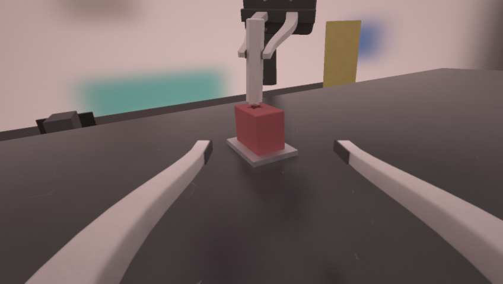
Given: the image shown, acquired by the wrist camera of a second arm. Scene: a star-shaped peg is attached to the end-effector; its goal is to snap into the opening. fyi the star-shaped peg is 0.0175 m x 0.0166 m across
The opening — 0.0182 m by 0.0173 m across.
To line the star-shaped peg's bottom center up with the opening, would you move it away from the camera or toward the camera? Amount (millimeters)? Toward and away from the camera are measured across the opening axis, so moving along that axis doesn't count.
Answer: Can't tell exactly from this view: probably between 14.0 mm toward and 5.0 mm away. A closer look or another angle would help.

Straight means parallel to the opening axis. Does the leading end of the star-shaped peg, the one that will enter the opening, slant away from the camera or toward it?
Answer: away

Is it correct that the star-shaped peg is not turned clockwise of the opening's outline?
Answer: No

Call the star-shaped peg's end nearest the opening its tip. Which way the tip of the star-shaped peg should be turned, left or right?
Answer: It should be turned to the right.

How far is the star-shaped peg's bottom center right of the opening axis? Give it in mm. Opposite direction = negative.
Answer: -0.8

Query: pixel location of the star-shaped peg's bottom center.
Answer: (254, 103)

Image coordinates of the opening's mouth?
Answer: (255, 106)

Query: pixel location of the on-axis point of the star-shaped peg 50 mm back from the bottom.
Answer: (254, 54)

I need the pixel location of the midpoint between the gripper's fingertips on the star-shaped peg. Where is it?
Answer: (253, 55)

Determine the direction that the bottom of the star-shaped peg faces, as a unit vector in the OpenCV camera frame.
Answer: [-0.01, 0.88, 0.47]

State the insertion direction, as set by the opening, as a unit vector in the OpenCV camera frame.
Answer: [0.06, 0.93, 0.37]

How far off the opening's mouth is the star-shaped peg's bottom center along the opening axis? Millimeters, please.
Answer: 3.8 mm

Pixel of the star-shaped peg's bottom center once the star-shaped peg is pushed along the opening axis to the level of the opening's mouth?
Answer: (254, 106)
